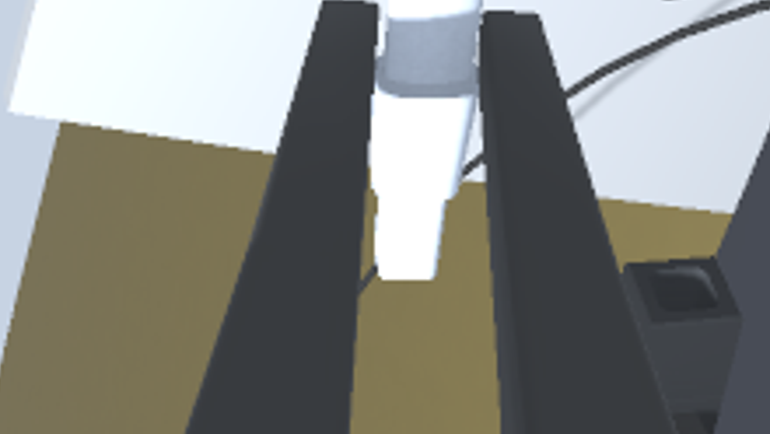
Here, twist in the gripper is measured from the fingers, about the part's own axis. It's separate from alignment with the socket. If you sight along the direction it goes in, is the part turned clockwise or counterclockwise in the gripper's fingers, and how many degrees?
Counterclockwise, 10 degrees
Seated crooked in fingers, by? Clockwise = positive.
-10°
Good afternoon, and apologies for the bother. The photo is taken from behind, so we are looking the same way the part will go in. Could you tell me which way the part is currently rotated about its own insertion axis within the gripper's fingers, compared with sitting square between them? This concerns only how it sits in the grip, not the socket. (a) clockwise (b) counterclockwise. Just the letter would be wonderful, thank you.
b
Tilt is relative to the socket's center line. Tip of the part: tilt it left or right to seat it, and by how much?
Right by 2°
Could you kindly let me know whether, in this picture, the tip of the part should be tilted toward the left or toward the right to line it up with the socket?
The tip should be tilted toward the right.
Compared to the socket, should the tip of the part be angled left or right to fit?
Right.
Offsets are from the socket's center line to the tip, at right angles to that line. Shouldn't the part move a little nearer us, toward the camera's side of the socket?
No
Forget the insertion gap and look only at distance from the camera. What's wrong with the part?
Too close to the camera.
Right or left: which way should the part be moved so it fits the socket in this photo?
right
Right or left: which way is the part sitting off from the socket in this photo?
left
